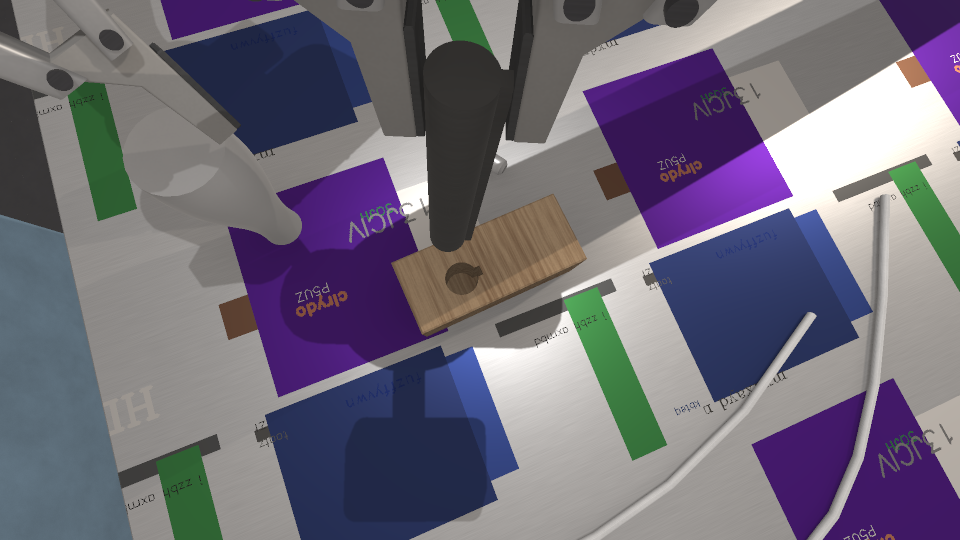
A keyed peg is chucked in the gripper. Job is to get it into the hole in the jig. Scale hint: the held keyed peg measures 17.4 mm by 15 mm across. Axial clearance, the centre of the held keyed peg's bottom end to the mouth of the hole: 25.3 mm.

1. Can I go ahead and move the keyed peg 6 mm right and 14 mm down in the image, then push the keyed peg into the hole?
Not yet. Tilt the keyed peg's top 3 deg left, pivoting on its lower end. Turn it 26 deg counterclockwise, as seen from its top. Then make that move, and slide it straight in.
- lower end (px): (447, 234)
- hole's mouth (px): (461, 278)
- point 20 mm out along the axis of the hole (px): (462, 270)
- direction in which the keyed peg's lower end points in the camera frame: [-0.11, 0.22, 0.97]
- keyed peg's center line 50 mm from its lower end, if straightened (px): (443, 189)
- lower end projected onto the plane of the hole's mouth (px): (449, 249)
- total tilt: 3 deg
